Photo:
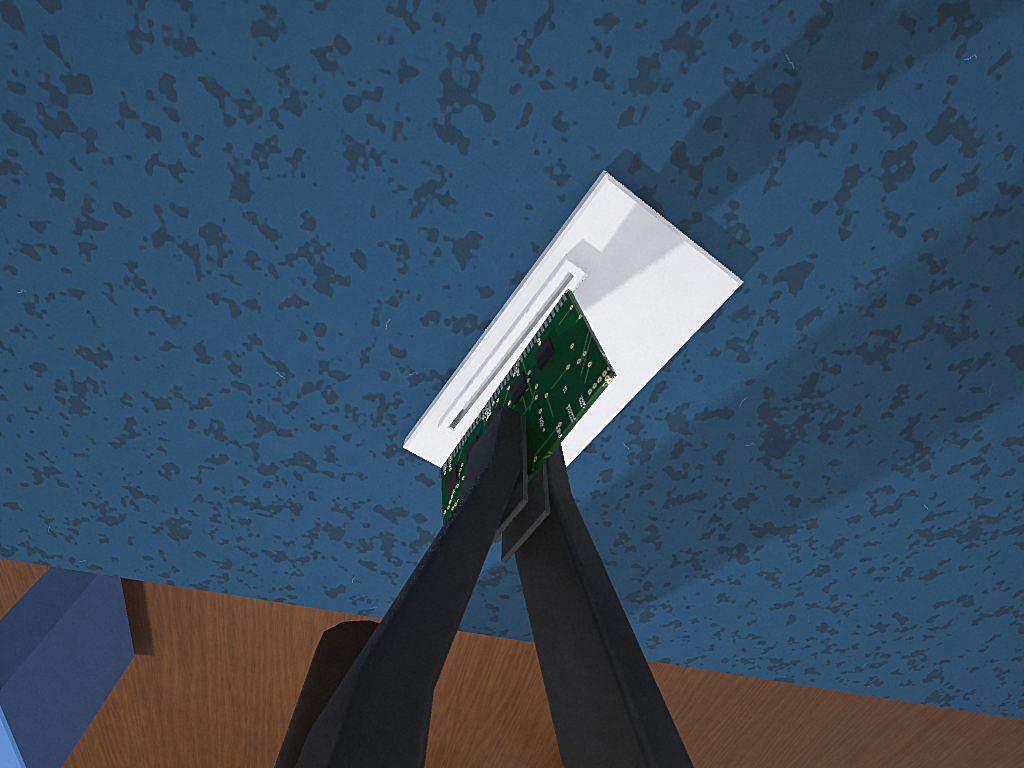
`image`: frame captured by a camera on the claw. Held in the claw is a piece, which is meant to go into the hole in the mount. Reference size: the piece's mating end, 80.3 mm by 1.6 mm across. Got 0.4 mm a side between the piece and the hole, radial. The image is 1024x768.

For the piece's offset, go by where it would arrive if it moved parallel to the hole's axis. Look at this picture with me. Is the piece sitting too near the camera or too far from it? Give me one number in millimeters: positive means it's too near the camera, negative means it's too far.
+4.5 mm
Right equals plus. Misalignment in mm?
-2.0 mm
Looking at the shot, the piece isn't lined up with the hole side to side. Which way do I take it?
Right
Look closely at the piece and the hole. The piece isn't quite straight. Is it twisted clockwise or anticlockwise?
anticlockwise
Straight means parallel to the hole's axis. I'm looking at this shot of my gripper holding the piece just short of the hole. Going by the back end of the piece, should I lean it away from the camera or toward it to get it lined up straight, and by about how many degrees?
Toward the camera, 4°
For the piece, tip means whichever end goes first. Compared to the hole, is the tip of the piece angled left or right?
Left.
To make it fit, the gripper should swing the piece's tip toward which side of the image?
Right
